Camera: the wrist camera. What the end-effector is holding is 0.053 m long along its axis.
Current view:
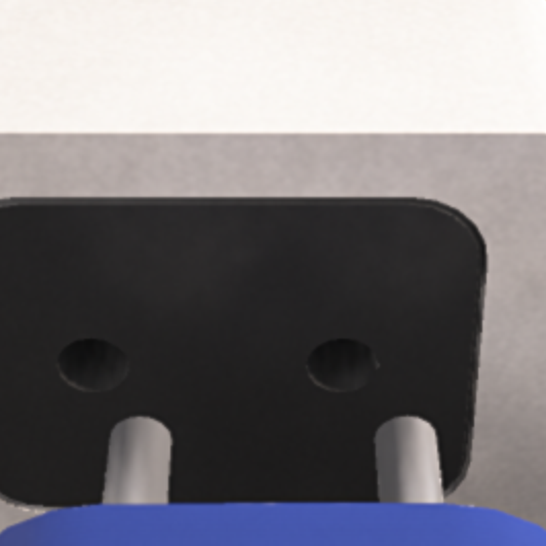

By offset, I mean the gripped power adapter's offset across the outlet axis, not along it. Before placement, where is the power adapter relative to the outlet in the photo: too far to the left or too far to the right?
It's too far to the right.
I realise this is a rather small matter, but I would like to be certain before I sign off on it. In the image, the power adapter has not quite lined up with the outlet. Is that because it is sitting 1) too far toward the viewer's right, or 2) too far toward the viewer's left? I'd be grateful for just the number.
1
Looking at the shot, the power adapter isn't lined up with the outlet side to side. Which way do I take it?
Left
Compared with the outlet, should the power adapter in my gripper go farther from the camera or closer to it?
It should go farther from the camera.
